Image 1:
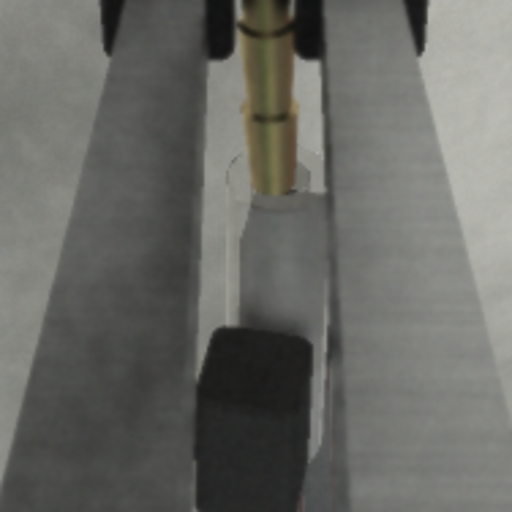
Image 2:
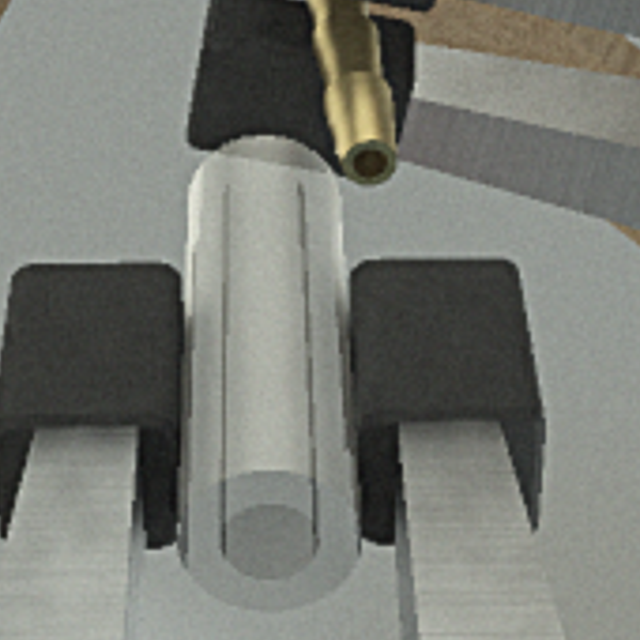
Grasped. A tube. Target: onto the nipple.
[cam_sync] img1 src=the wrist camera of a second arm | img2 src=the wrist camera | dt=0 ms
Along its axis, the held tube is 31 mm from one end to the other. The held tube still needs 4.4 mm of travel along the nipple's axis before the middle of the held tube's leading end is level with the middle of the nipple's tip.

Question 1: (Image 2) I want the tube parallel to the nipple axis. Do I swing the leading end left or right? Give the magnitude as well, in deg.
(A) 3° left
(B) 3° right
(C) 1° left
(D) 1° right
A
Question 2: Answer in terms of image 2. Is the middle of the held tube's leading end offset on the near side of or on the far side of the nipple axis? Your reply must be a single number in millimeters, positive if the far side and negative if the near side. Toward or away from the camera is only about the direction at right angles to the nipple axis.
-1.8
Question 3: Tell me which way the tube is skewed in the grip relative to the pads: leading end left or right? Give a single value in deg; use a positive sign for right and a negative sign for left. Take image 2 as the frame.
0
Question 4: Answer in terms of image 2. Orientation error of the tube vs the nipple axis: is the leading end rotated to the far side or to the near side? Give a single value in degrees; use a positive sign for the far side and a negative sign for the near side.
4
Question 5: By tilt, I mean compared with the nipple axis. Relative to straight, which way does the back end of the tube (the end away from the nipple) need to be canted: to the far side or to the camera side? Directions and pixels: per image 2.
Far side
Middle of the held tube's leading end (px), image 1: (280, 175)
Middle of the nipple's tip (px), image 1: (273, 182)
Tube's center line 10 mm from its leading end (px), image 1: (277, 264)
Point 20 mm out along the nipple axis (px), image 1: (281, 377)
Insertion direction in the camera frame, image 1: [-0.04, -0.87, -0.48]
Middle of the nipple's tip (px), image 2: (370, 163)
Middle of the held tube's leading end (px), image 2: (264, 199)
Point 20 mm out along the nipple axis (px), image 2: (411, 371)
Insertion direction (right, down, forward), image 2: [-0.09, -0.66, 0.75]
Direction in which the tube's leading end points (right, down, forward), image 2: [-0.02, -0.61, 0.79]
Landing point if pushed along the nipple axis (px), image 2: (258, 156)
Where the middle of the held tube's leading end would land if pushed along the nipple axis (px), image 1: (278, 131)
